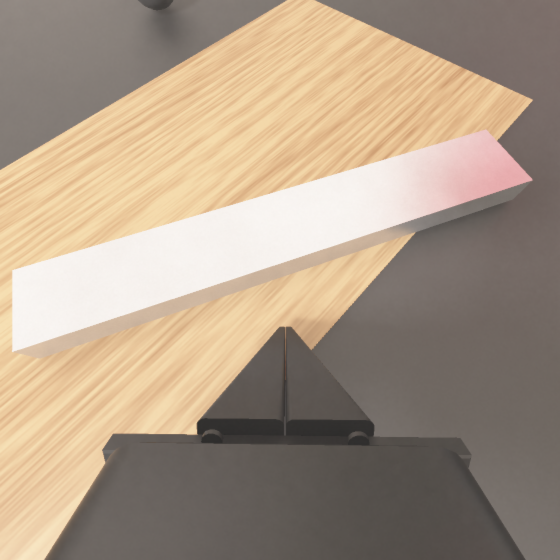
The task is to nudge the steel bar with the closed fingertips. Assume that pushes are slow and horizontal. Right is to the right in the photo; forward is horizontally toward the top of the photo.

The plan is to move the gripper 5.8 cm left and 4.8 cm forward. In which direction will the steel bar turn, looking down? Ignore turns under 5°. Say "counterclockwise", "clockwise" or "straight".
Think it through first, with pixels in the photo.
The push goes from [285, 334] to [173, 244].
In the photo, it goes mostly left.
The center of mass is at [287, 231].
The push's line passes below the center of mass.
Pushing left, below the center of mass, turns it clockwise.
Answer: clockwise
